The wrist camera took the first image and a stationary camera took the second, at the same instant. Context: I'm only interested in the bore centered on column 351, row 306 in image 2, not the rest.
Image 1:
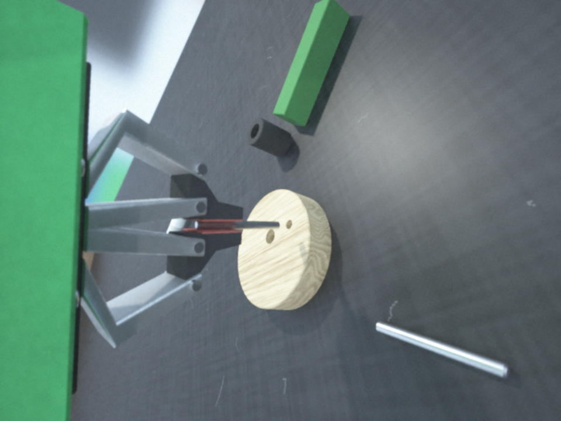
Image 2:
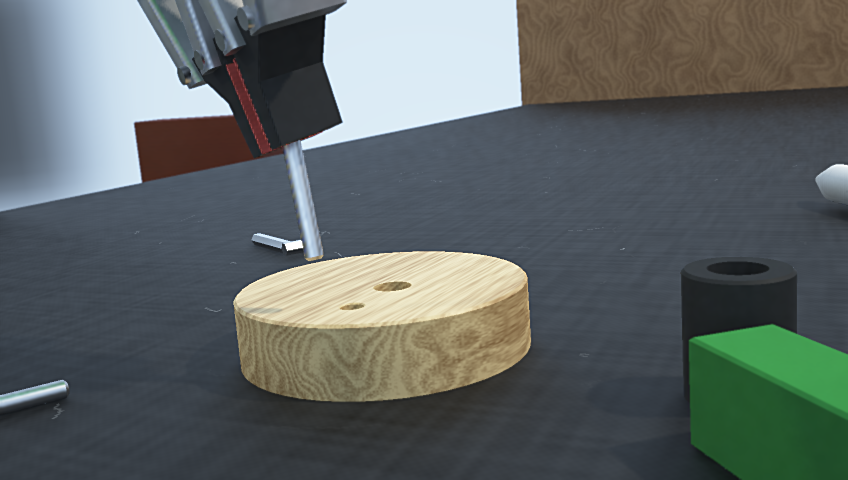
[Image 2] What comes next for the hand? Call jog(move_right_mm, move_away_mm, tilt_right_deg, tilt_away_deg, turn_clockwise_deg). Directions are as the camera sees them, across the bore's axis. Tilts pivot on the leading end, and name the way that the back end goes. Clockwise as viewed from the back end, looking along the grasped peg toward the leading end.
jog(7.4, 0.6, 6, -10, 0)
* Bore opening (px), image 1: (288, 224)
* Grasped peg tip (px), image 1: (278, 225)
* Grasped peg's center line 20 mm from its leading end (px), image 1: (246, 225)
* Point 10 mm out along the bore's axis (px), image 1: (275, 220)
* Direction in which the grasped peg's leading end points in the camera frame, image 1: [0.80, 0.04, 0.60]
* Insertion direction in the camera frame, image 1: [0.78, 0.24, 0.57]
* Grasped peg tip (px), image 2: (315, 259)
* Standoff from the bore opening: 12 mm
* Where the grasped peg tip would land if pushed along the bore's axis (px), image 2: (320, 310)
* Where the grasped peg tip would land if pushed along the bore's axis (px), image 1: (295, 229)
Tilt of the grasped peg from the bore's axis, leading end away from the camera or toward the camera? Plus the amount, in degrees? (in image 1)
2° away
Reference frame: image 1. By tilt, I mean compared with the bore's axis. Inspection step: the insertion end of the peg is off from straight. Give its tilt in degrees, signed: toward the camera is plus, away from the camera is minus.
-2°
